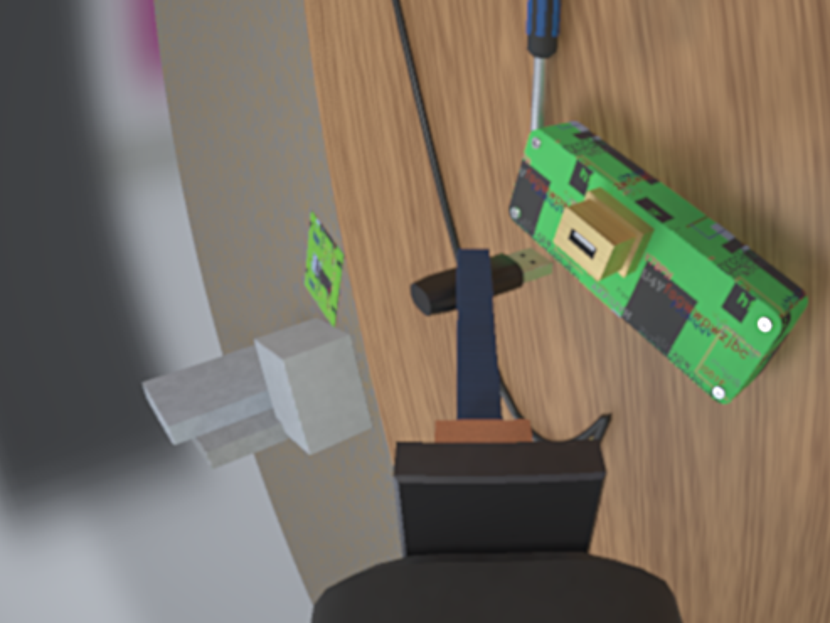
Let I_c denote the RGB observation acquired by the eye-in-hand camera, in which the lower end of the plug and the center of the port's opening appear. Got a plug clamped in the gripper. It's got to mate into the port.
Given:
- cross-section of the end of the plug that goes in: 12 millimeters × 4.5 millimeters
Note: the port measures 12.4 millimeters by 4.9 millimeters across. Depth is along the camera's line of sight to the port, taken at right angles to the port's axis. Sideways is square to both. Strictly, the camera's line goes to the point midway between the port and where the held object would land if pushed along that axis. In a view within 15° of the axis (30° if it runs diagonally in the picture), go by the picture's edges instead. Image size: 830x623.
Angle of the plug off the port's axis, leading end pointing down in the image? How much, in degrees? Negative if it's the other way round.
3
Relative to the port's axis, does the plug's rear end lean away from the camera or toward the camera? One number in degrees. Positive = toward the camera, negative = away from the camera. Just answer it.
-6
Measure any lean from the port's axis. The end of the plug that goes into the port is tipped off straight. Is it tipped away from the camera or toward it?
toward
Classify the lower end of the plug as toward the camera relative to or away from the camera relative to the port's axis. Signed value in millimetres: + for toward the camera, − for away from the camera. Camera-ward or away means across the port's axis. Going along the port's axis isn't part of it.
-0.8
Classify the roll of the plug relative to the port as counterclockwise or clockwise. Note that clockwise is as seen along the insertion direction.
counterclockwise
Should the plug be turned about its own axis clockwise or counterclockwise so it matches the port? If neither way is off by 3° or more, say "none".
clockwise
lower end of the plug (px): [541, 260]
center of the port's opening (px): [582, 244]
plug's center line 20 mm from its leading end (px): [490, 276]
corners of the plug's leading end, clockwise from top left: [530, 246], [553, 261], [552, 274], [529, 258]
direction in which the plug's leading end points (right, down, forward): [0.81, -0.19, 0.55]
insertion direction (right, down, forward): [0.74, -0.21, 0.64]
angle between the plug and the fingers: 58°
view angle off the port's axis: 46°
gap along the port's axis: 19.3 mm
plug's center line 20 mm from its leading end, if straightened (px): [495, 278]
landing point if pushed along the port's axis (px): [580, 244]
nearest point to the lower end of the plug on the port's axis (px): [543, 260]
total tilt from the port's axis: 7°
